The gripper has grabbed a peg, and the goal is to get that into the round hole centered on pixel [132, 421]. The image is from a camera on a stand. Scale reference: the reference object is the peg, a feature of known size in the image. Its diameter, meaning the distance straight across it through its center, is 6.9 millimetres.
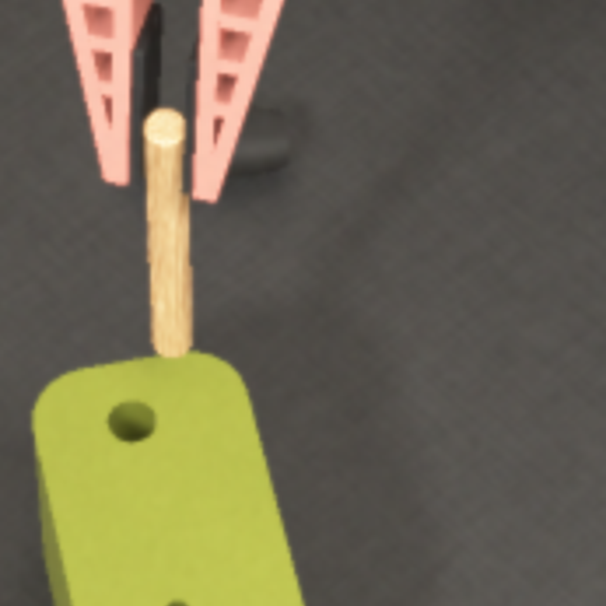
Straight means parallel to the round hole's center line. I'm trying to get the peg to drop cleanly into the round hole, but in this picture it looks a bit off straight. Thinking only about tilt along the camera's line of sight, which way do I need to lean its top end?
Away from the camera
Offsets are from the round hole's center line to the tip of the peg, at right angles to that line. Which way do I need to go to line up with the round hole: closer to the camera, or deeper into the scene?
Closer to the camera.
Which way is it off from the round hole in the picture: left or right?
Right
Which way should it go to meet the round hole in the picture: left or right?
Left
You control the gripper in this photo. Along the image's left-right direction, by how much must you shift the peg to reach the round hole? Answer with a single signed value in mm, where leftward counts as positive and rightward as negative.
+8 mm
